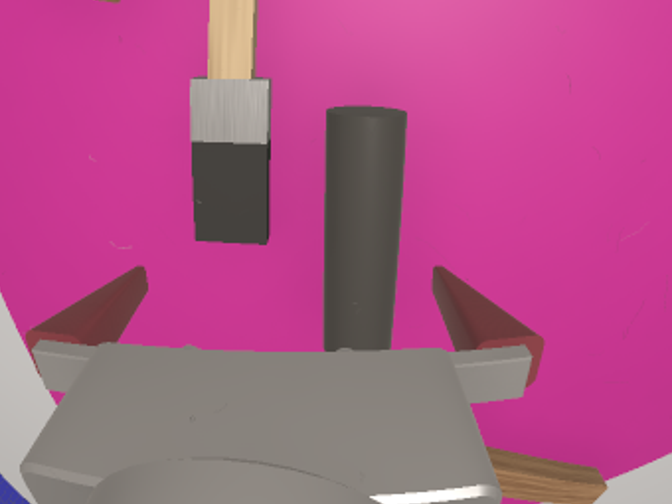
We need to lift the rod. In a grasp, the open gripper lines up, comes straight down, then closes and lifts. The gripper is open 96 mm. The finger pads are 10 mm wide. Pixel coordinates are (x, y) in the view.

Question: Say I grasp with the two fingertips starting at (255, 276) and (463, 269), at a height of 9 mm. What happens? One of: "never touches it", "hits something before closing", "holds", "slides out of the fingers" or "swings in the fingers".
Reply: holds
